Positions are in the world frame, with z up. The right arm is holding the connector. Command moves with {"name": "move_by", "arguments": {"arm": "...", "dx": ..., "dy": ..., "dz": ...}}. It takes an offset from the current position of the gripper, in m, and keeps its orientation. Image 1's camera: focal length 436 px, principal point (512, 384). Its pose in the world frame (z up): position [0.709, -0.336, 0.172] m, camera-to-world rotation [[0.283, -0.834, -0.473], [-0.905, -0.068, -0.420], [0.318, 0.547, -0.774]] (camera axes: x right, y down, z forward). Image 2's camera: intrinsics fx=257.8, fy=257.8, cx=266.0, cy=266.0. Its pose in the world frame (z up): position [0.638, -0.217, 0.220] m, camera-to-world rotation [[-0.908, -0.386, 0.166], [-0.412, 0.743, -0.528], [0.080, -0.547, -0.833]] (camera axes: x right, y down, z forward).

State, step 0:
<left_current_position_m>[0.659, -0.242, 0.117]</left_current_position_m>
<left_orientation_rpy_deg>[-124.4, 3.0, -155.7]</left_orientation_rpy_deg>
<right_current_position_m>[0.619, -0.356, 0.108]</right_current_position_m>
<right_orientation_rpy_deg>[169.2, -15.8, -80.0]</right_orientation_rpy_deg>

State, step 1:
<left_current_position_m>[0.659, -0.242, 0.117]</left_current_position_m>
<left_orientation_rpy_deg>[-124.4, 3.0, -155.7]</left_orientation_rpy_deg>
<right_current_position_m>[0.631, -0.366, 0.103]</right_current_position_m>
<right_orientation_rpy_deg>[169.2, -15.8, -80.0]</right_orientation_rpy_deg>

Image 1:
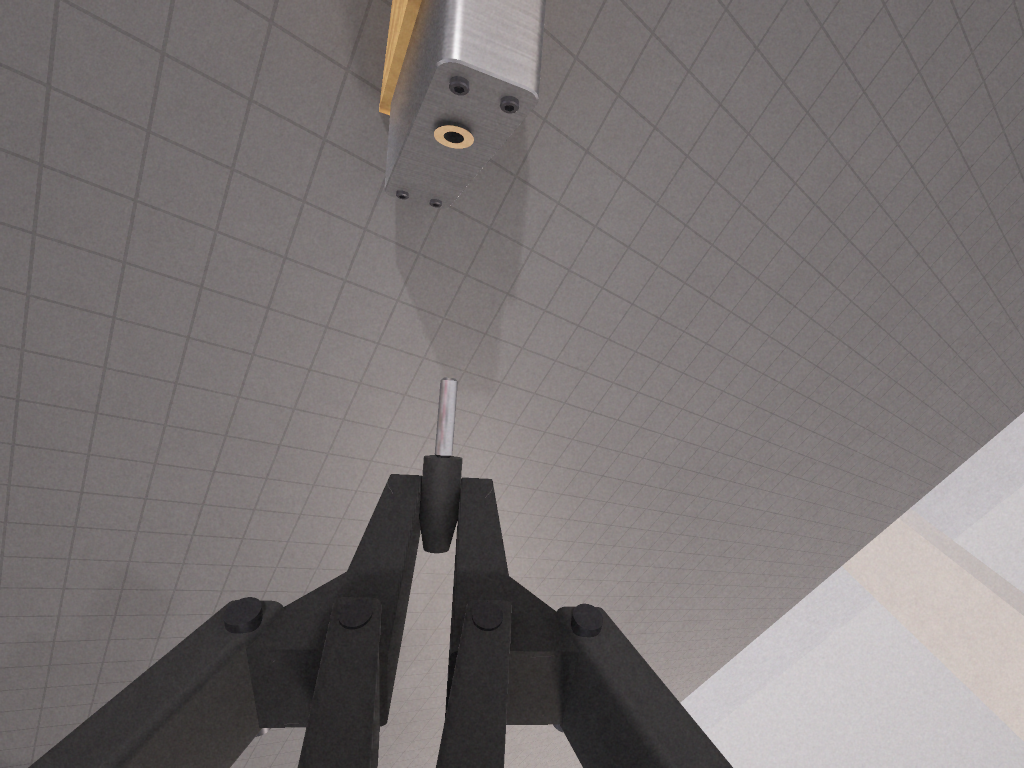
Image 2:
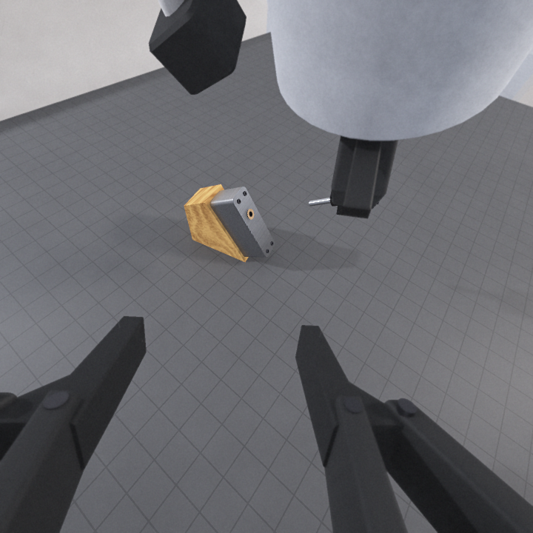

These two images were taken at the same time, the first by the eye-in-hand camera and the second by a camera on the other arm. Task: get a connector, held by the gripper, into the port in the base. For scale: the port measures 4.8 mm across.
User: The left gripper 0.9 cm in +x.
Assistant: {"name": "move_by", "arguments": {"arm": "left", "dx": 0.009, "dy": 0.000, "dz": 0.000}}

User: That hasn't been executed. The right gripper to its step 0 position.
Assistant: {"name": "move_by", "arguments": {"arm": "right", "dx": -0.012, "dy": 0.010, "dz": 0.005}}
